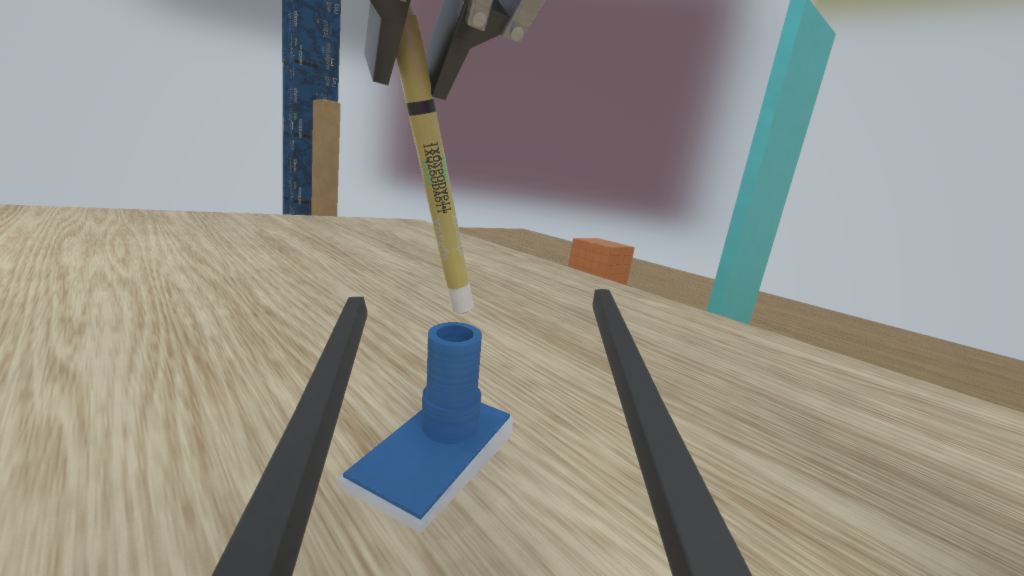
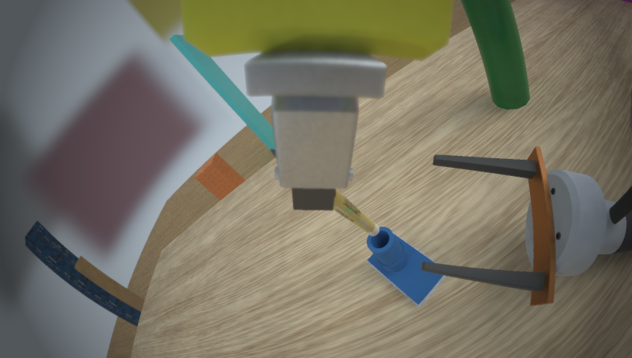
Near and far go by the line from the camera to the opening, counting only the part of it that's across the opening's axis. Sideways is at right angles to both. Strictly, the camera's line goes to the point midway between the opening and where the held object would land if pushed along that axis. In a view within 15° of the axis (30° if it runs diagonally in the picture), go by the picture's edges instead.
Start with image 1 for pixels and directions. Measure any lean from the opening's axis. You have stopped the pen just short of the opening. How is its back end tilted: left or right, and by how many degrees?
Left, 13°
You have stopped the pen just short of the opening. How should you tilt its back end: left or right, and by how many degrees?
Right, 13°
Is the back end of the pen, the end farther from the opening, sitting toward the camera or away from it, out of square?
Toward the camera
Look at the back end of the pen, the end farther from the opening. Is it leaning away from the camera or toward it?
Toward it
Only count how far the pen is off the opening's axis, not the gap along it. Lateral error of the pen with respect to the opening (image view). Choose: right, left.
Right
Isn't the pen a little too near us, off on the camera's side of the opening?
No
